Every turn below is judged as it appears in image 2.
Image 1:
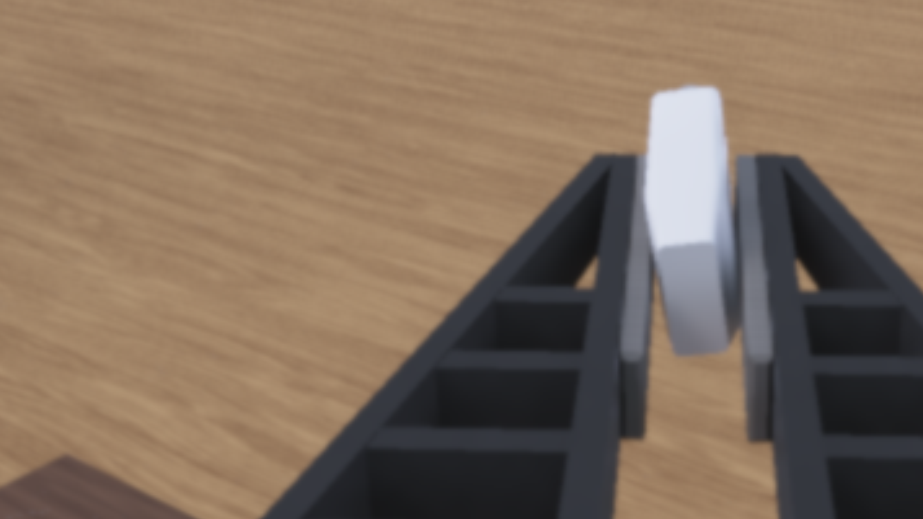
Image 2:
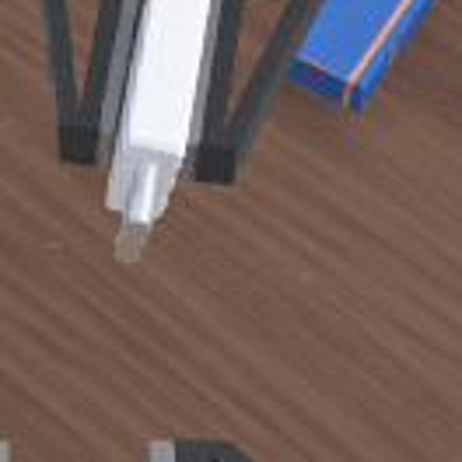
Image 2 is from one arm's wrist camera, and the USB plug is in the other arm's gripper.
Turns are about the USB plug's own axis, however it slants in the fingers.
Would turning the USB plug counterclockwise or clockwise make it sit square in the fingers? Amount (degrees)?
Counterclockwise, 8°
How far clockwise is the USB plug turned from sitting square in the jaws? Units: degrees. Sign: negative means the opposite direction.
8
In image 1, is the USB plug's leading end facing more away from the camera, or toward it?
Away
